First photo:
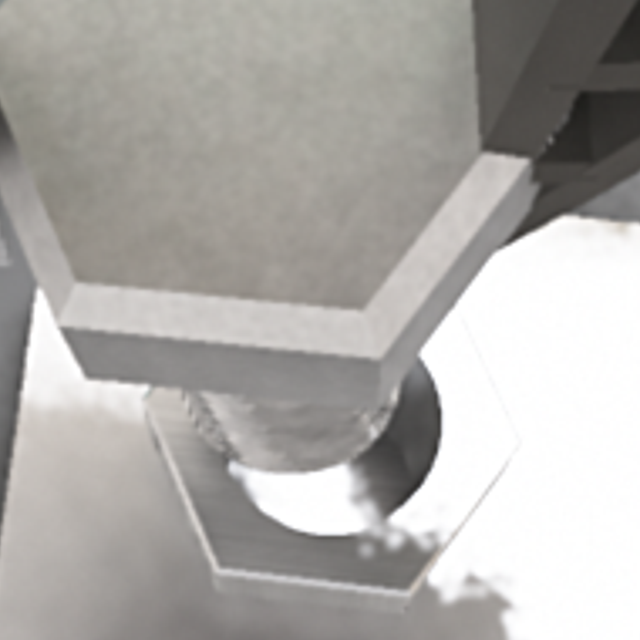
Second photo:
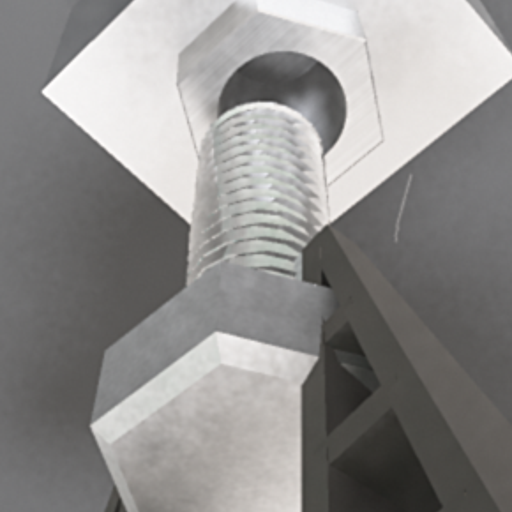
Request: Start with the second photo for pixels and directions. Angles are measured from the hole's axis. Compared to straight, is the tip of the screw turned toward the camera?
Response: Yes

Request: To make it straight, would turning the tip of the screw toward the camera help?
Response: No

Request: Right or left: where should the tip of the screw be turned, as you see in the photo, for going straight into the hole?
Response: left

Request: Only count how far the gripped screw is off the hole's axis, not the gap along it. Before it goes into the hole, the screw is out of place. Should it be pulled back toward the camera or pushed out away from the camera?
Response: Pulled back

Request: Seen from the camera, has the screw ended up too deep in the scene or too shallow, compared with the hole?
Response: Too deep

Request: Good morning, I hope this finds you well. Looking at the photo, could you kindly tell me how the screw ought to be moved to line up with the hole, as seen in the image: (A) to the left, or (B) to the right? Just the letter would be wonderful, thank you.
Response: B

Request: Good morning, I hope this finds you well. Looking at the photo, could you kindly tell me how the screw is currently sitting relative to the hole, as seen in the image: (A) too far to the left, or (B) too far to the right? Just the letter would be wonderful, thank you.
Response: A

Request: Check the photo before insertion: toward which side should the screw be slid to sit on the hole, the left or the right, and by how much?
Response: The right, 4 mm
